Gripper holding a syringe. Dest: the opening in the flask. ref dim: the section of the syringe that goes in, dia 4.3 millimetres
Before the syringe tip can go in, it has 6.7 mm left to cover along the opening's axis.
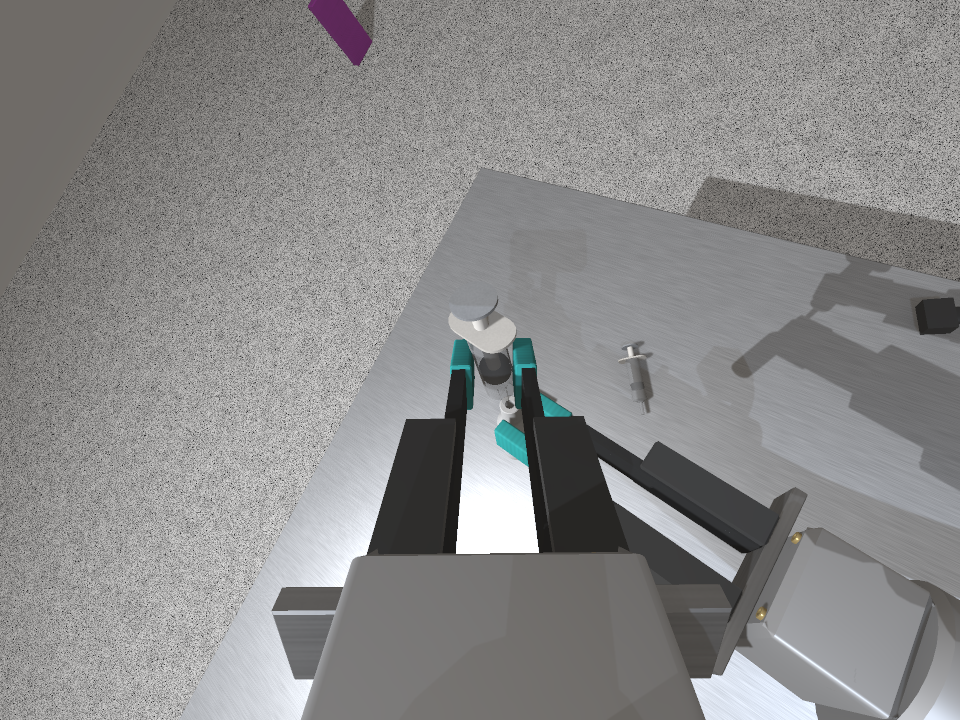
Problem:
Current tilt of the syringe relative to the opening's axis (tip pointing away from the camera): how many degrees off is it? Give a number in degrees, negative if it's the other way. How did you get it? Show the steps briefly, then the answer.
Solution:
Tip at [506, 402]
50 mm back along its center line: [487, 344]
If it were straight, that would be at [495, 347]
The difference has a component of 4.1 px away from the camera
At about 1.98 px/mm, that's 4.1 / 1.98 = 2.1 mm
Its tail end leans asin(2.1 / 50) = 2° that way, so its tip points towards the camera
Final answer: -2

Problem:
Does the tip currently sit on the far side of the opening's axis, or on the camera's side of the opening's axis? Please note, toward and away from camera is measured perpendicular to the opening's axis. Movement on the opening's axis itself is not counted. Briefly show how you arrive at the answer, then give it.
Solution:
Tip at [506, 402], opening at [509, 404]
Gap along the axis ≈ 6.7 mm
Pushed straight in, it lands at [507, 408]
Its miss has a component of 3.9 px towards the camera
Scale that way ≈ 1.74 px/mm
Offset = 3.9 / 1.74 = 2.2 mm
Final answer: Camera's side

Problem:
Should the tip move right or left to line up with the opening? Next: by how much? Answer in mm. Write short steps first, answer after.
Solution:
Tip at [506, 402], opening at [509, 404]
Gap along the axis ≈ 6.7 mm
Pushed straight in, it lands at [507, 408]
Its miss has a component of 2.9 px left
Scale that way ≈ 1.94 px/mm
Offset = 2.9 / 1.94 = 1.5 mm
Final answer: 1.5 mm right

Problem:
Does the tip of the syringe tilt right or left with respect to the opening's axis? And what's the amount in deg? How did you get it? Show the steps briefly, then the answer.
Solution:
Tip at [506, 402]
50 mm back along its center line: [487, 344]
If it were straight, that would be at [495, 347]
The difference has a component of 7.5 px left
At about 2.41 px/mm, that's 7.5 / 2.41 = 3.1 mm
Its tail end leans asin(3.1 / 50) = 4° that way, so its tip points right
Final answer: 4° right

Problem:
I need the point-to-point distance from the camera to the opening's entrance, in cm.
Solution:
24.3 cm

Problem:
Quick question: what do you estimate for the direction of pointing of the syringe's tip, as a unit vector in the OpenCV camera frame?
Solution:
[0.20, 0.56, 0.81]
